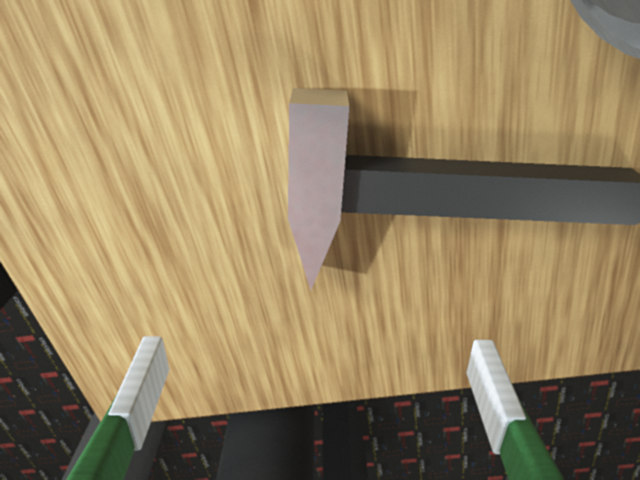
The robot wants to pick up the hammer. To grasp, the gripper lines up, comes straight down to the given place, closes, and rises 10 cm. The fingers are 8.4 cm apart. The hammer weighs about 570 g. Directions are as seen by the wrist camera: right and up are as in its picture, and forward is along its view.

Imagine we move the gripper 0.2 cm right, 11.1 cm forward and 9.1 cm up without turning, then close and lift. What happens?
It's held firmly, and lifts cleanly.

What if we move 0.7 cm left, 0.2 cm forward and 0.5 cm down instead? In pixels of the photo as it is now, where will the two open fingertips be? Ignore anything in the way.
(144, 370) and (443, 373)

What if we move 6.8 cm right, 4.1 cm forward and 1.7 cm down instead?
(390, 373) and (621, 375)
